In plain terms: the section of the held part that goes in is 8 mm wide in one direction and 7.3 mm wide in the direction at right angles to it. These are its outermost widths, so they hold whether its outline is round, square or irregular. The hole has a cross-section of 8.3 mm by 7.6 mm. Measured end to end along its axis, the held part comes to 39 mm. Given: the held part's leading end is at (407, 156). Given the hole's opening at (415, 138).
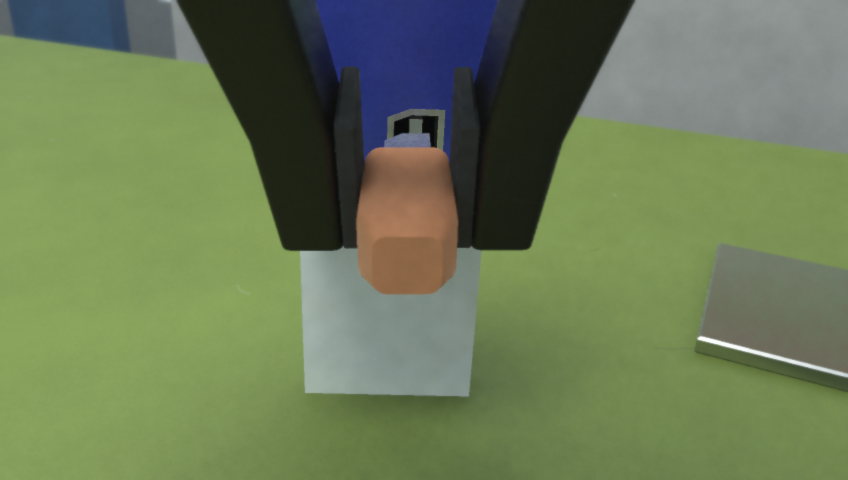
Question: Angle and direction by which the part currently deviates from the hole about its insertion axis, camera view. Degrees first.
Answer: 2.0° counterclockwise

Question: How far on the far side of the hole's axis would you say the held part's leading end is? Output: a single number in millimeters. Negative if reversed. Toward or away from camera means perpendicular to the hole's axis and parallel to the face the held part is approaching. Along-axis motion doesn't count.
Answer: 1

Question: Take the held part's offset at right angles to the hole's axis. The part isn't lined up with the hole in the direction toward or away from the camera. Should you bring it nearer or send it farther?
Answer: Nearer

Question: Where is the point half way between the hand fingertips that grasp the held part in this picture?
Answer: (407, 216)

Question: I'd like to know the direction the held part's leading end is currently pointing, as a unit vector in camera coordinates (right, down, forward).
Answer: [-0.02, -0.44, 0.90]

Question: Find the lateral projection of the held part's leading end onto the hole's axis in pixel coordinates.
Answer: (415, 151)

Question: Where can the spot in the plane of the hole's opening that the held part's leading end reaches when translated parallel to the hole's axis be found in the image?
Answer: (407, 142)

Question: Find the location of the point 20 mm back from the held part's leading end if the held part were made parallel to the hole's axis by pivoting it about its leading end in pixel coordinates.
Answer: (407, 204)
